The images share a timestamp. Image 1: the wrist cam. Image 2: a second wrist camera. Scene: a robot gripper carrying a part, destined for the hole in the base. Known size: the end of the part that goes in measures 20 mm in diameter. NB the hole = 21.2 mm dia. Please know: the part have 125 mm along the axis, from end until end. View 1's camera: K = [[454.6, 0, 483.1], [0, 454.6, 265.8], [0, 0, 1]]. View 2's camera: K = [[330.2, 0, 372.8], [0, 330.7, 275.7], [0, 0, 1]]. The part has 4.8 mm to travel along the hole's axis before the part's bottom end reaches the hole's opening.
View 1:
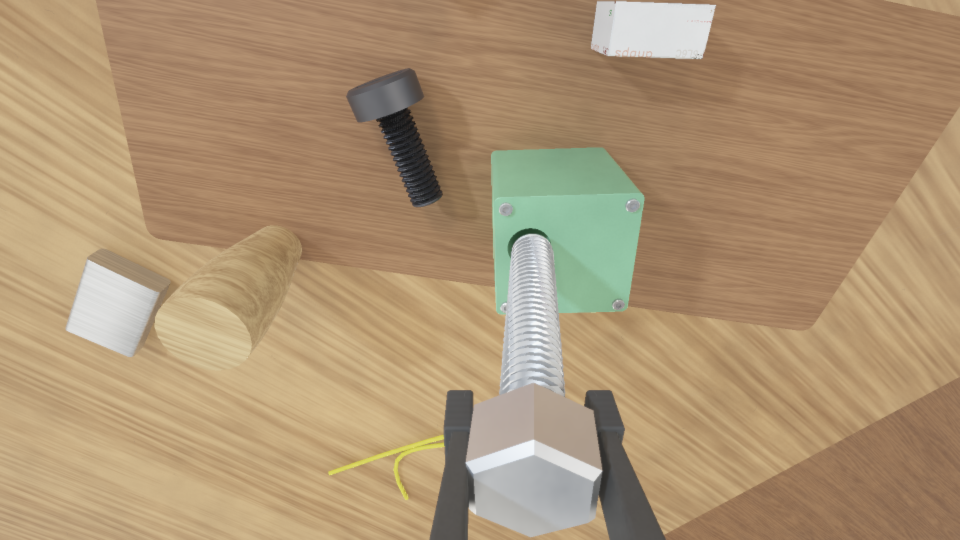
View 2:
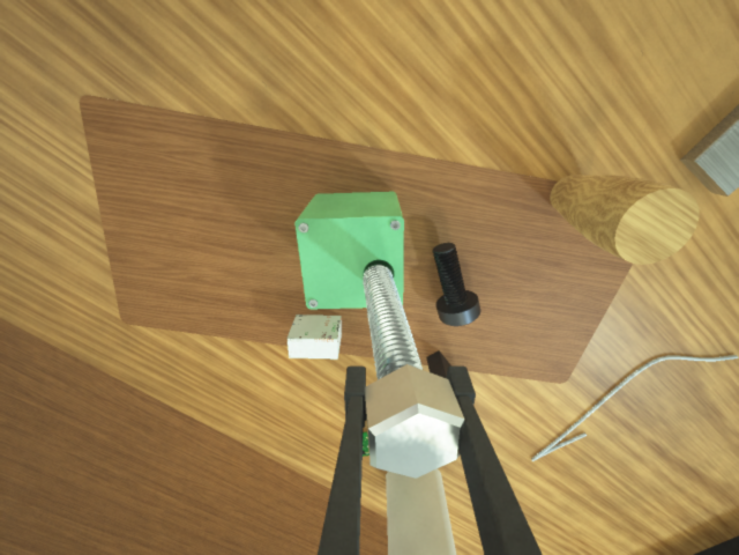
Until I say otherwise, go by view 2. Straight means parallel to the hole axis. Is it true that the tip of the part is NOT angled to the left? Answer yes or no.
no

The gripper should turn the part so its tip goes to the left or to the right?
So the tip goes to the right.

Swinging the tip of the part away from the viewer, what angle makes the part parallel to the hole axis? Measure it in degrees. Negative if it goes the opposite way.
1

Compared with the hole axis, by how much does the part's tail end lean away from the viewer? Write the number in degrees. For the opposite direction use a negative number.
1

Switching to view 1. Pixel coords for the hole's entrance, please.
(529, 248)

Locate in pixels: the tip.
(532, 251)

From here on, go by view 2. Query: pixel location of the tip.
(377, 277)

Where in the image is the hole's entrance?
(378, 274)

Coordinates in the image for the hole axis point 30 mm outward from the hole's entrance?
(379, 295)

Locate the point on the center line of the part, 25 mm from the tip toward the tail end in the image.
(381, 296)

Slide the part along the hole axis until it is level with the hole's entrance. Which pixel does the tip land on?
(377, 274)

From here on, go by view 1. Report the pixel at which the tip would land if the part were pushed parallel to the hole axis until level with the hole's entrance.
(531, 246)

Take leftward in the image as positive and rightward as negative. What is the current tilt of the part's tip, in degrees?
-5°

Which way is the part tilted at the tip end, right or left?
Right
